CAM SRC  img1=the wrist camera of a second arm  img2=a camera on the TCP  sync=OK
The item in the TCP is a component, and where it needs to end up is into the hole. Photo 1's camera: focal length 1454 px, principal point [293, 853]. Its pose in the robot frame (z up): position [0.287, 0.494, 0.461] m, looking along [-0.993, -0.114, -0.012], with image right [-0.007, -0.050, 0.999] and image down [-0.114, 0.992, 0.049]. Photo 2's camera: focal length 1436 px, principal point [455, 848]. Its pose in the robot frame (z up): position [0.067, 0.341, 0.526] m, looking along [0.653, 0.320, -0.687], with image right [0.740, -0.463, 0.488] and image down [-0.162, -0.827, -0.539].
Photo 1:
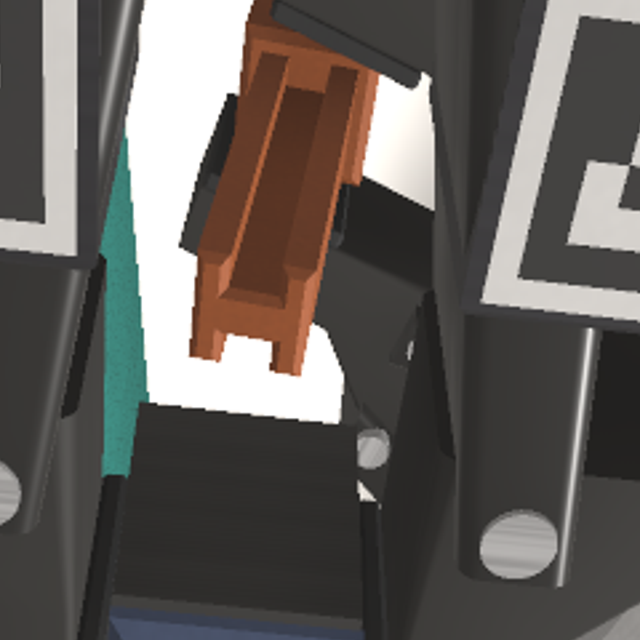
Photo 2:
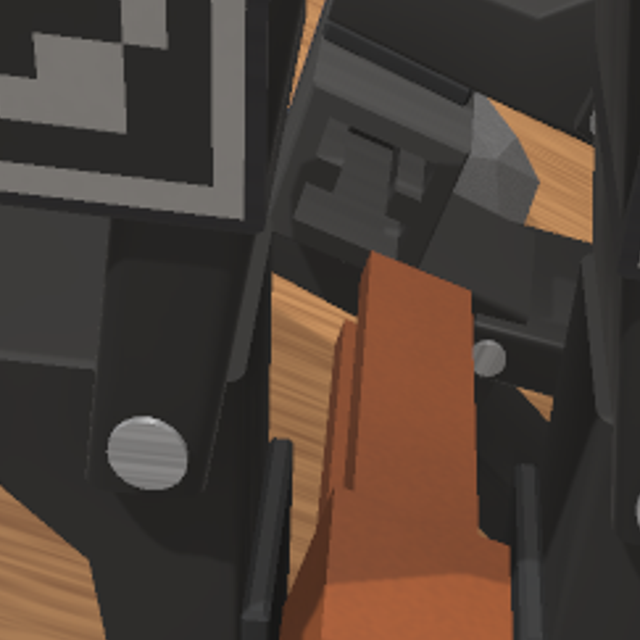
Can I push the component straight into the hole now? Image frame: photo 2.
Not yet. Swing the component's tail end 6° away from the viewer, pivoting on its leading end. Shift the component 5 mm to the left and 2 mm toward the viewer. Then push it straight in.

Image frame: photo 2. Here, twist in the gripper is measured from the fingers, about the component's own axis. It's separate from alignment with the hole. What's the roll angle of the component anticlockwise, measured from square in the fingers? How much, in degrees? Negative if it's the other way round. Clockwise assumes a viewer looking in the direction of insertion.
-16

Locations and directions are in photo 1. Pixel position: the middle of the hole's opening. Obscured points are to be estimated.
[238, 500]

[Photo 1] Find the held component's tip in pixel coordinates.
[249, 319]

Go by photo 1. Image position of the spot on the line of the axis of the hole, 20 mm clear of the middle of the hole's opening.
[246, 367]

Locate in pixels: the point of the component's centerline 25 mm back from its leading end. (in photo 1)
[283, 189]

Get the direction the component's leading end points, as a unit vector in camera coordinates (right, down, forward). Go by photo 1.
[-0.12, 0.76, -0.65]

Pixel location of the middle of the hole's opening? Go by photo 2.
[363, 192]

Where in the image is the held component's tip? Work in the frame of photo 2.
[402, 314]

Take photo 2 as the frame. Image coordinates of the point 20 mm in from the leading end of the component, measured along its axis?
[398, 422]

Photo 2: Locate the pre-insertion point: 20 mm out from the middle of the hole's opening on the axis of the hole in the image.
[348, 299]

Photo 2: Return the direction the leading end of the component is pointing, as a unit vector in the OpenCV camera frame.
[-0.01, -0.74, 0.68]

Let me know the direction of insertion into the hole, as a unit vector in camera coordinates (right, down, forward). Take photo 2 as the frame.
[0.04, -0.80, 0.60]

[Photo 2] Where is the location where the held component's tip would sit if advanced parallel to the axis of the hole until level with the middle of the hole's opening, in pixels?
[412, 214]

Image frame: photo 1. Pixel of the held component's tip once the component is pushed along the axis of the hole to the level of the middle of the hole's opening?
[242, 442]

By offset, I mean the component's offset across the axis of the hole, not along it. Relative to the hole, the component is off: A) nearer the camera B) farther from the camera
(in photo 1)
A

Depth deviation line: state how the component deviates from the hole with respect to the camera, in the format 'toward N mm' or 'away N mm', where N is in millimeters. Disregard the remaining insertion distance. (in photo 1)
toward 6 mm
